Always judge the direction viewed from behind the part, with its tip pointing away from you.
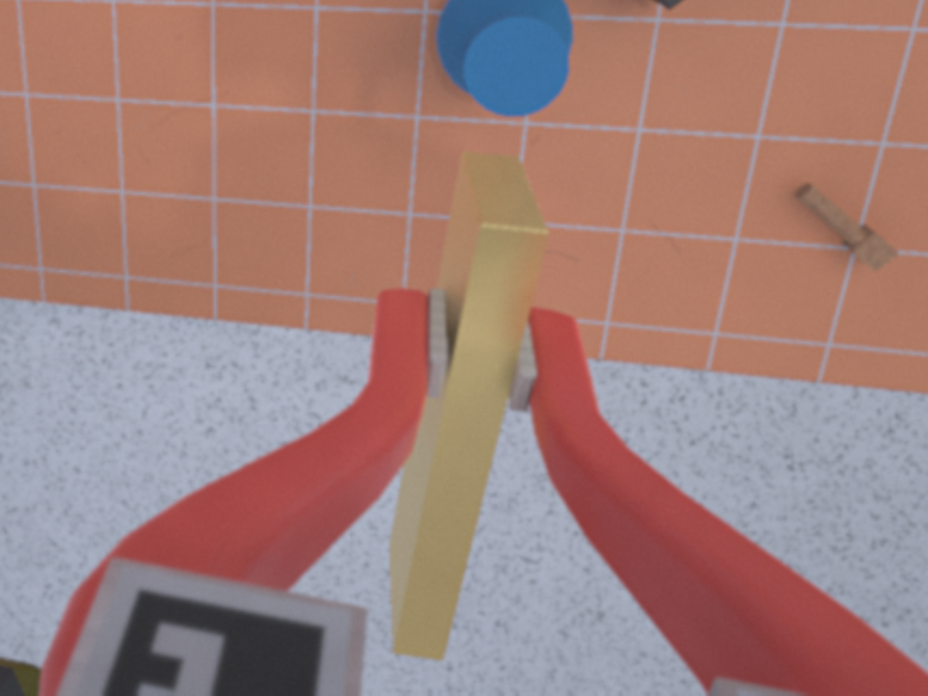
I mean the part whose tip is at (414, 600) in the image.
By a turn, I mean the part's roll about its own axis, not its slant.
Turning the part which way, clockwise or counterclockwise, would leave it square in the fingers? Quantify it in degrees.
4.1° clockwise
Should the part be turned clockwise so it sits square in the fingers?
yes
